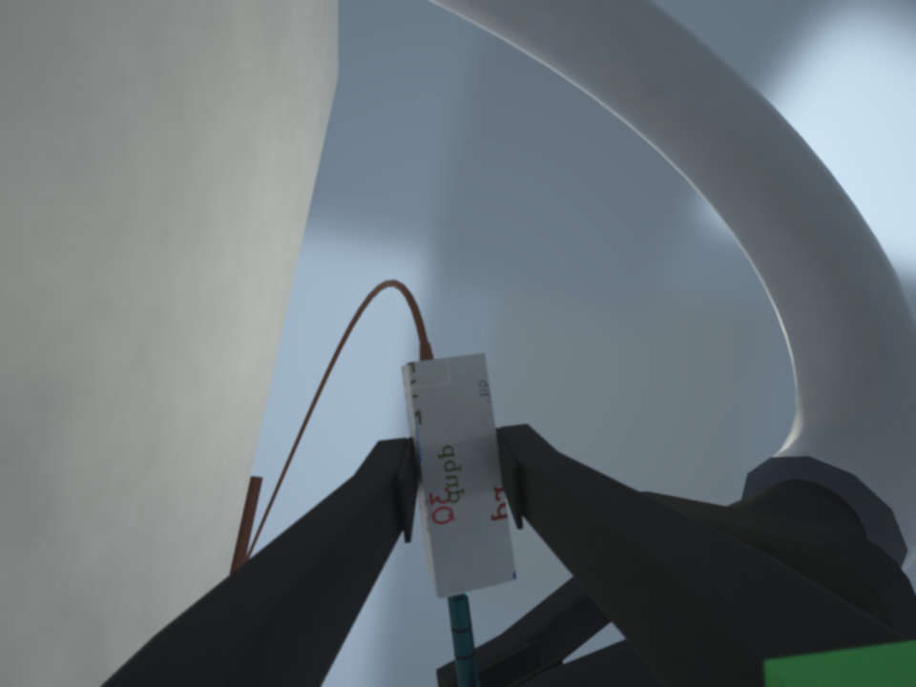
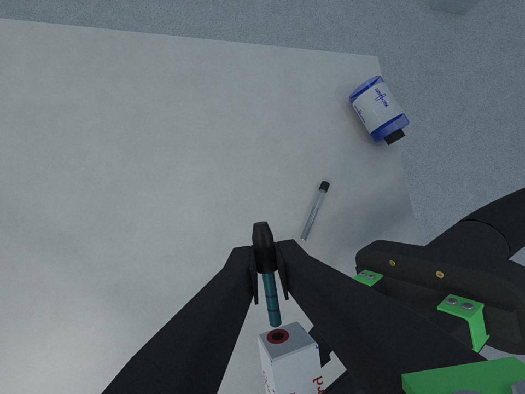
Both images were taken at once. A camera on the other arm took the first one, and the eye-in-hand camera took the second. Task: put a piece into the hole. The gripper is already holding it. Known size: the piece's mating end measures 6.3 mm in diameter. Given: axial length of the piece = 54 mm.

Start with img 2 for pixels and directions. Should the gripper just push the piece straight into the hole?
Yes. It's lined up and straight, so push it straight in.
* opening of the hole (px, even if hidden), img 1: (454, 571)
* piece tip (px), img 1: (457, 592)
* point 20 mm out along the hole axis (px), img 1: (463, 640)
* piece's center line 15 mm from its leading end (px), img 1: (463, 644)
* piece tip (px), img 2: (275, 324)
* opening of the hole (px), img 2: (277, 336)
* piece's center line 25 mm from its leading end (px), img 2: (268, 278)
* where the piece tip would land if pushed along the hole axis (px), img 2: (277, 336)
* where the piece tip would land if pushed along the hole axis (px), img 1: (454, 571)
